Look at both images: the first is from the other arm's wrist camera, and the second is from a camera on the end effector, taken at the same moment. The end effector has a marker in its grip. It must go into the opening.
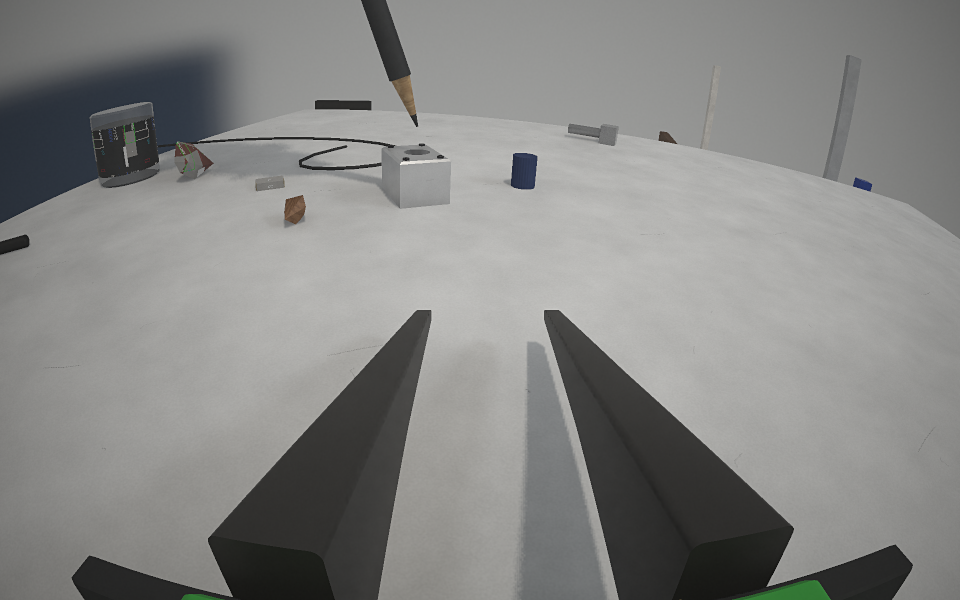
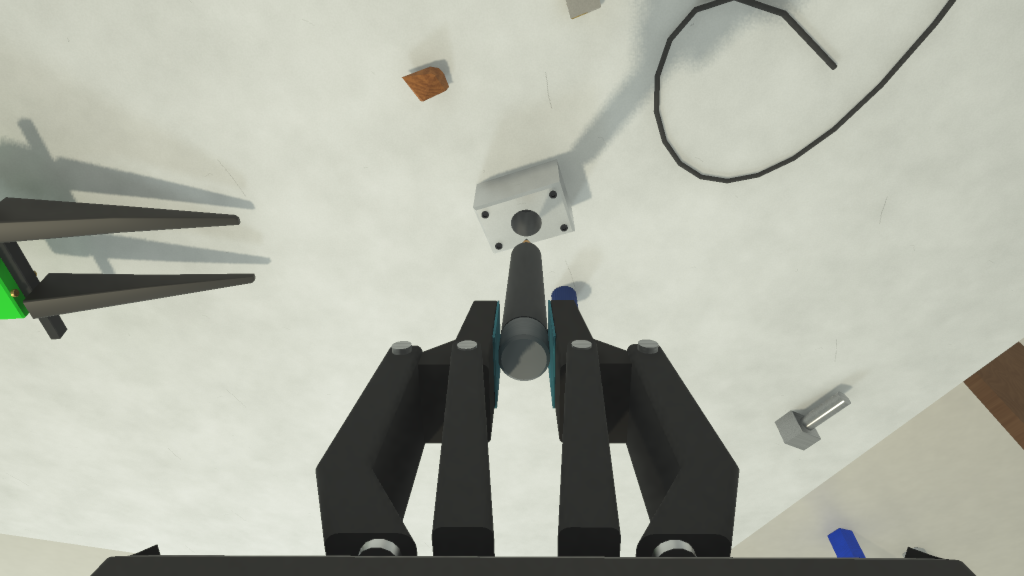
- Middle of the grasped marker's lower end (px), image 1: (417, 126)
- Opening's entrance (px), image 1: (416, 152)
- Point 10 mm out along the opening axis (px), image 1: (417, 137)
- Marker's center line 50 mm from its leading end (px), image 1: (392, 56)
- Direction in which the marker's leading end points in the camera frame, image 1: [0.28, 0.82, 0.50]
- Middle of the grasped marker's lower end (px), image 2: (526, 240)
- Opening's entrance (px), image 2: (526, 223)
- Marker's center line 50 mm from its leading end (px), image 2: (525, 265)
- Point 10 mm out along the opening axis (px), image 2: (526, 232)
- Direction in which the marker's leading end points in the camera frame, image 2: [0.03, -0.33, 0.94]
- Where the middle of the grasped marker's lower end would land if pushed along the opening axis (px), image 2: (526, 223)
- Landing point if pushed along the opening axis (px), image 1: (416, 152)
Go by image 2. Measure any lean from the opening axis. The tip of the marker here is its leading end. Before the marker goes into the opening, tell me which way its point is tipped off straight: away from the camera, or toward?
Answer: Away
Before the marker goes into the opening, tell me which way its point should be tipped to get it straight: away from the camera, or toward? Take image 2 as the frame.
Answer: Toward
